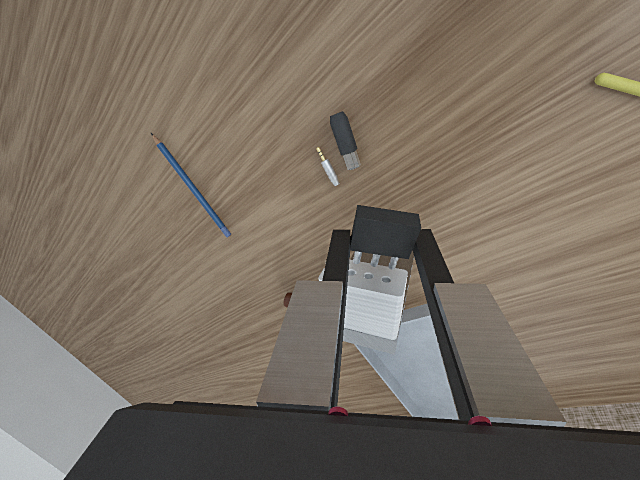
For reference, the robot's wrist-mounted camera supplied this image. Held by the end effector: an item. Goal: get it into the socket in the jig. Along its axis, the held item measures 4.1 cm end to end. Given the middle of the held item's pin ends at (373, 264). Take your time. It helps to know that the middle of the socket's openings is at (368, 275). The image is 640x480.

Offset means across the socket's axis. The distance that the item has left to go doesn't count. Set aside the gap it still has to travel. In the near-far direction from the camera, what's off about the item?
It's too far from the camera.
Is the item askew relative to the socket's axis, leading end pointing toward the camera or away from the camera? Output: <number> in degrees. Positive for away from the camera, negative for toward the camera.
9.8
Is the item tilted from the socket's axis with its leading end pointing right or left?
left
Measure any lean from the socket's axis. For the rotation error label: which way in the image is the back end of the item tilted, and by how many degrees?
Right, 8.7°
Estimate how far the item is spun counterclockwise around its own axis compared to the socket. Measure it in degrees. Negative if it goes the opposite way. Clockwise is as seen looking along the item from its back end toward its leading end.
13.8
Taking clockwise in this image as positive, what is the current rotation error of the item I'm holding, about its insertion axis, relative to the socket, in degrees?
-13.8°
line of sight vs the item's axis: 45.2 degrees
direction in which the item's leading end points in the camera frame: [-0.11, 0.73, 0.68]
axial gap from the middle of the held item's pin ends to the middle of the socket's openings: 5.9 mm
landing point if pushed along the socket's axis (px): (373, 271)
